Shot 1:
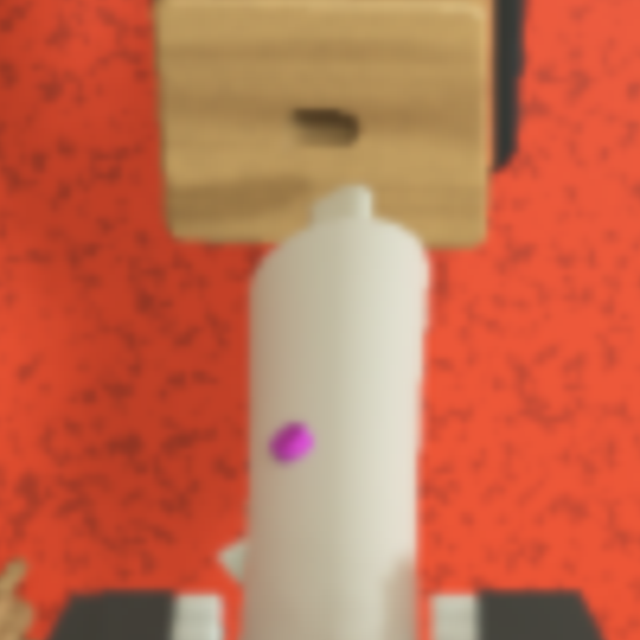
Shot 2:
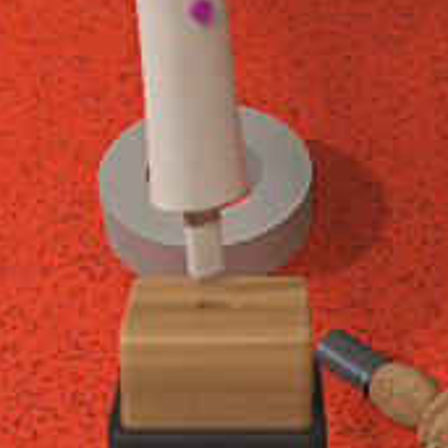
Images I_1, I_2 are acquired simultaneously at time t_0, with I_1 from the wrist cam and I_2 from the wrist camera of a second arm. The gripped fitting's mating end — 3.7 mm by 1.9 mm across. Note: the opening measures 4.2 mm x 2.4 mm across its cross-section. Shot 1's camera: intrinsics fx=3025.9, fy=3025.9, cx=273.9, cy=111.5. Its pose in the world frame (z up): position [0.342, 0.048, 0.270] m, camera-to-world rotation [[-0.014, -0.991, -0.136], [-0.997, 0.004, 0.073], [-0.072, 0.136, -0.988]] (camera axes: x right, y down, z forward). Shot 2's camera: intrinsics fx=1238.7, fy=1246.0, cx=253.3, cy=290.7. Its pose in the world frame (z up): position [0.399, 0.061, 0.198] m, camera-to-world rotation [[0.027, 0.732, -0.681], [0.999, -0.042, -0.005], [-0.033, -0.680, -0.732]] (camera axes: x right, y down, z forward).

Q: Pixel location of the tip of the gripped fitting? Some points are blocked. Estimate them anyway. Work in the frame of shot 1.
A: (340, 206)

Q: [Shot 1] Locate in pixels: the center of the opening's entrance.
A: (321, 128)

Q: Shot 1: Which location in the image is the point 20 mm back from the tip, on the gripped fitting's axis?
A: (334, 421)

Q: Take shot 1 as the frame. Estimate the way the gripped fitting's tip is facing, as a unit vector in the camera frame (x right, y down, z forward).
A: [0.03, -0.48, 0.87]

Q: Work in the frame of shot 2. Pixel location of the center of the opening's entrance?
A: (218, 304)

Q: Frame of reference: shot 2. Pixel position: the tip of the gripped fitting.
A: (207, 271)

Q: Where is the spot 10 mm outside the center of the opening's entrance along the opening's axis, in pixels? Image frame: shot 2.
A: (216, 204)

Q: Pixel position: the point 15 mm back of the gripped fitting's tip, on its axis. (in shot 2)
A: (193, 123)

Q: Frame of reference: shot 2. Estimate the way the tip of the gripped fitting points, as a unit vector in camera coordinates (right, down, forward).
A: [0.07, 0.90, 0.44]

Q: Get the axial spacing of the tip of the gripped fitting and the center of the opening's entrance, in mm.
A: 2

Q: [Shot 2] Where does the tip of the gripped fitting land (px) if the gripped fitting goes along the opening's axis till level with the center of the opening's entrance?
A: (207, 290)

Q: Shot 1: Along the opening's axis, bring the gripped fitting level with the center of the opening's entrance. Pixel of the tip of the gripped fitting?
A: (343, 184)

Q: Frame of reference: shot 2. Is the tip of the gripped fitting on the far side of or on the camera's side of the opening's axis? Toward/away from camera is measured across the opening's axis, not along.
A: far side

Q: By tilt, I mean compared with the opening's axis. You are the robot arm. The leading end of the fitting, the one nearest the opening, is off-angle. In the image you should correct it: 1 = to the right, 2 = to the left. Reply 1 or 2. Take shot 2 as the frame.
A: 2

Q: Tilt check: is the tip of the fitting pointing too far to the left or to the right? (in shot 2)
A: right

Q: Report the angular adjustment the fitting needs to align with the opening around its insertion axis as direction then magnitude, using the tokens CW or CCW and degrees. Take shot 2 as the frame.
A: CW 31

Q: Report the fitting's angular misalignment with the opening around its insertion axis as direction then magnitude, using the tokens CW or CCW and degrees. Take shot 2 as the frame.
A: CCW 31

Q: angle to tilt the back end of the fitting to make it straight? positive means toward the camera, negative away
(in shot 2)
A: -4°

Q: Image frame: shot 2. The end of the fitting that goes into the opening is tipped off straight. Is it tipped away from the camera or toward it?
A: away
